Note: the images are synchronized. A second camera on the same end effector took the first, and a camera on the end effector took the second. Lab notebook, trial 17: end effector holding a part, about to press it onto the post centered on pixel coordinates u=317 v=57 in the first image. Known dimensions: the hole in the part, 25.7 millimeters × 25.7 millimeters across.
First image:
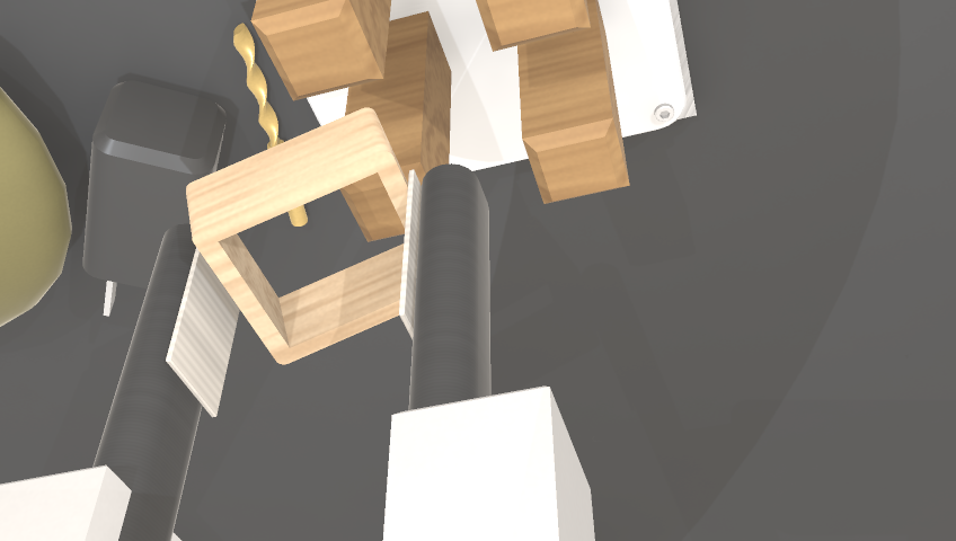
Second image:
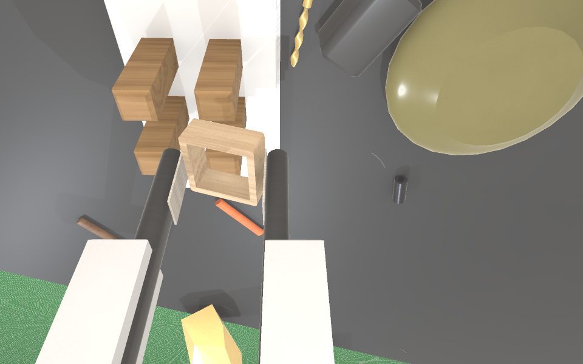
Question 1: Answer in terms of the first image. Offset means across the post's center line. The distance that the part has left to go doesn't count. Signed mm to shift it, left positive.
4.1 mm
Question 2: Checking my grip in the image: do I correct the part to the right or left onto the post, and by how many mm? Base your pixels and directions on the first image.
Left, 4.1 mm
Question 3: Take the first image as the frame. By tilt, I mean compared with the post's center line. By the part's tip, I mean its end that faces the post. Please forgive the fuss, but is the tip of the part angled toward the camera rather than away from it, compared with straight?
No
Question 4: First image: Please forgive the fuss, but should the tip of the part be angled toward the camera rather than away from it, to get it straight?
Yes
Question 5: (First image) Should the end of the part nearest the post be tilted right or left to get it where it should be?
right
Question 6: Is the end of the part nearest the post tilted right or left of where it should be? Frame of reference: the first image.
left
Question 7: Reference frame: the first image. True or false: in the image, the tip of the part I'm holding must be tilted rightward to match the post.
True
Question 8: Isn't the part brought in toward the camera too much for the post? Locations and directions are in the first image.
No
